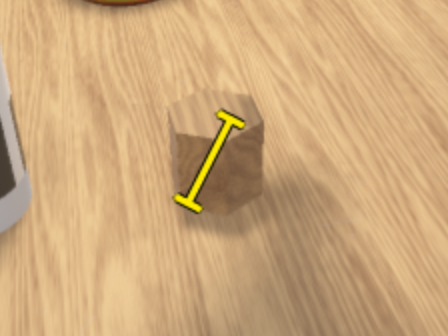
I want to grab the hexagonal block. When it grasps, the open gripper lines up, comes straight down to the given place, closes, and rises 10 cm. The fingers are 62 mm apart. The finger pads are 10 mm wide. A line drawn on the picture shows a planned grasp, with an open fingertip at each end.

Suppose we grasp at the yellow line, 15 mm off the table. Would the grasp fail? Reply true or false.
false
